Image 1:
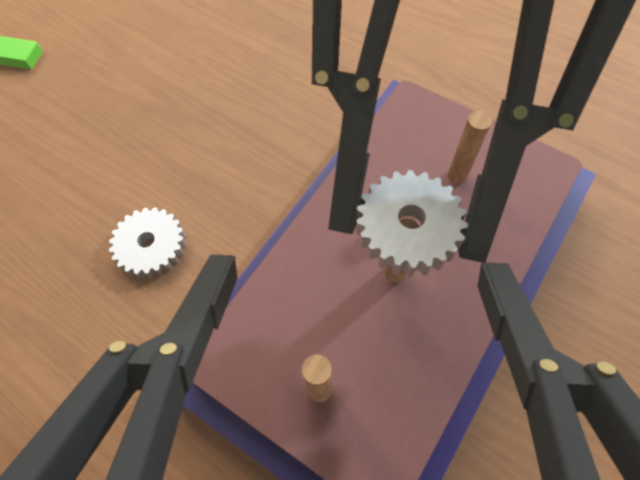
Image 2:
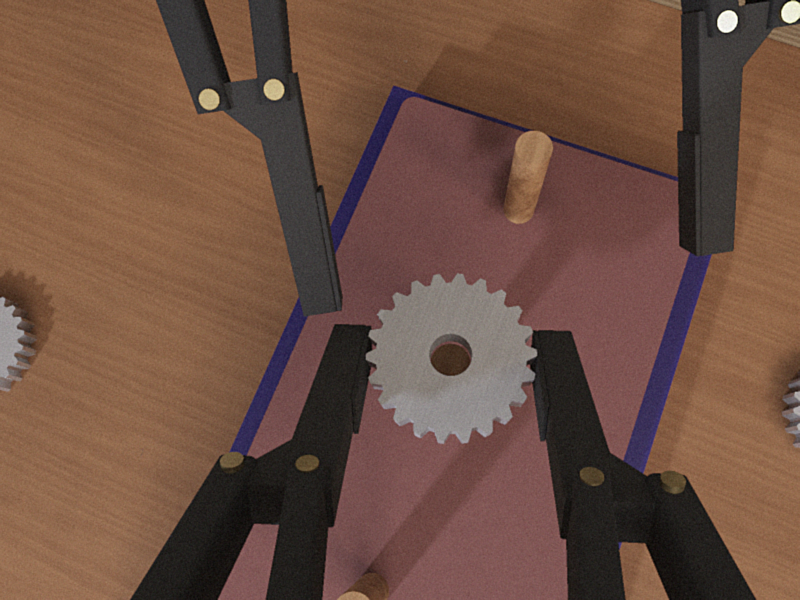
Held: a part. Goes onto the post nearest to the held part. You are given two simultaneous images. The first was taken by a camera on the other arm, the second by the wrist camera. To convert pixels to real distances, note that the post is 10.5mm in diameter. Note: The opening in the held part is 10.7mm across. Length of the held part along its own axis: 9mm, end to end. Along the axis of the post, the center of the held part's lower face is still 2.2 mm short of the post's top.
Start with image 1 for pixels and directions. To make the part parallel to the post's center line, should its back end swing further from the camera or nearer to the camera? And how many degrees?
0 deg
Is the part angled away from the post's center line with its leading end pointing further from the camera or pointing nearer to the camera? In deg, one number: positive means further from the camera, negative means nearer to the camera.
0
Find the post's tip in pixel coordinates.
x=407, y=230
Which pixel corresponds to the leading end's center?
x=408, y=227
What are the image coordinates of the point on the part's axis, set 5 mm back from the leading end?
x=410, y=221
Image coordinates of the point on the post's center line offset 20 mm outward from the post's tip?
x=415, y=205
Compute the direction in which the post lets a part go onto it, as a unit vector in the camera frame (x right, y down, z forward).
[0.02, 0.43, 0.90]
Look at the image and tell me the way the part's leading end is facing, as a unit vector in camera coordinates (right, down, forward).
[0.02, 0.43, 0.90]
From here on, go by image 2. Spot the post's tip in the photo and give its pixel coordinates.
x=450, y=363
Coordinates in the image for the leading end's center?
x=450, y=361
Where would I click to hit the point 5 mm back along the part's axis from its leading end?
x=450, y=358
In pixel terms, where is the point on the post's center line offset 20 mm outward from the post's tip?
x=450, y=347
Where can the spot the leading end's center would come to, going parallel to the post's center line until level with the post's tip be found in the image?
x=450, y=363
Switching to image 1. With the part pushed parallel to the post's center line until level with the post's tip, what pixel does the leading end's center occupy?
x=407, y=230
